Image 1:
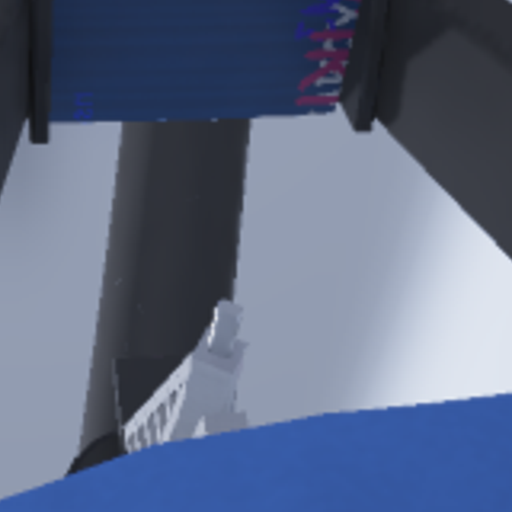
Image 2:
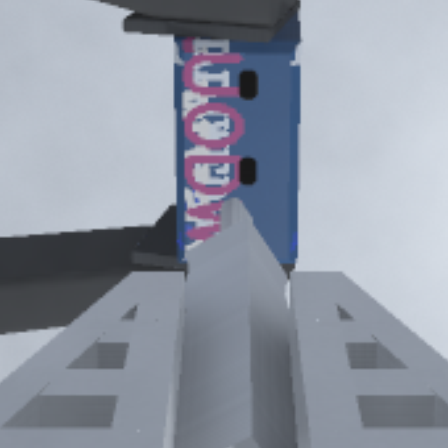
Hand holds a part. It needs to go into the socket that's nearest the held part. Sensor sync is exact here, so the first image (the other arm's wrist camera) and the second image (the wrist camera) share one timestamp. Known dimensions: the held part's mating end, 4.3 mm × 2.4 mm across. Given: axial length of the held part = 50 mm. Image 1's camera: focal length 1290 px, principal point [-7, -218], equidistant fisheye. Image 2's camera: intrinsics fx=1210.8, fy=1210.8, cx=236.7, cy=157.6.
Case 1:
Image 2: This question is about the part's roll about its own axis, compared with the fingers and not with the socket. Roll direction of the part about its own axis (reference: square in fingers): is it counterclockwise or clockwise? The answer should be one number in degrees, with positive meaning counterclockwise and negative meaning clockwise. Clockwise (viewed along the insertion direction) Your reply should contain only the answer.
+31.2
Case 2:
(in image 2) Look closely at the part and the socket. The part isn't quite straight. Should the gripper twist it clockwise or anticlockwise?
clockwise
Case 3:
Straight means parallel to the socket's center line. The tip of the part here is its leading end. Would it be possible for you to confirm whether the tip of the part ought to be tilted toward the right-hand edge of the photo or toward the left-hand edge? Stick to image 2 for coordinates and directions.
It ought to be tilted toward the right-hand edge.
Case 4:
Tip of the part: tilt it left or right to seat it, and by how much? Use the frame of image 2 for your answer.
Right by 1.6°
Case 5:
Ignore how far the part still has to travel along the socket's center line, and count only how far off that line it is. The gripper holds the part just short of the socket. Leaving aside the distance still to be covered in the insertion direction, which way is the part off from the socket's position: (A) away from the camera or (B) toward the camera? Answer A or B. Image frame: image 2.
B
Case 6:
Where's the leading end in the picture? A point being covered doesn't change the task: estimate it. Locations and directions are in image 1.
[230, 307]
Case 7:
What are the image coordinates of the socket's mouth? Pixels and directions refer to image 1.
[268, 66]
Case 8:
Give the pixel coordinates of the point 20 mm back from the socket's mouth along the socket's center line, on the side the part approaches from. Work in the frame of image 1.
[248, 169]
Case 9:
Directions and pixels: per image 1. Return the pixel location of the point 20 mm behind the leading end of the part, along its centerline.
[214, 374]
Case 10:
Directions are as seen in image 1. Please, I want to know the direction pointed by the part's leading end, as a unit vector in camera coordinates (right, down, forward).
[0.00, -0.86, -0.51]
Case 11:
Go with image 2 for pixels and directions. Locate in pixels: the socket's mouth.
[248, 84]
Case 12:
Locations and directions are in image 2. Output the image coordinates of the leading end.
[237, 214]
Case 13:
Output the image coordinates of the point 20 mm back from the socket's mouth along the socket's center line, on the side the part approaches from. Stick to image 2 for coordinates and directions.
[245, 129]
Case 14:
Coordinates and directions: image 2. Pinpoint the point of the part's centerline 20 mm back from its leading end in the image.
[237, 298]
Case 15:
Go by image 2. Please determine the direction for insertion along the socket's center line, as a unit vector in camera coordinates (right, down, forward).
[0.03, -0.36, 0.93]
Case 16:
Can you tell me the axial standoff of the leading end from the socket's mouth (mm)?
52.5
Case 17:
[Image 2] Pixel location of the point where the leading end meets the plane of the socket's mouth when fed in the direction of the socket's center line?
[246, 73]
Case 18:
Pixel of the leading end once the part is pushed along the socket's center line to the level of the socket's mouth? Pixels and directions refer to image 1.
[281, 66]
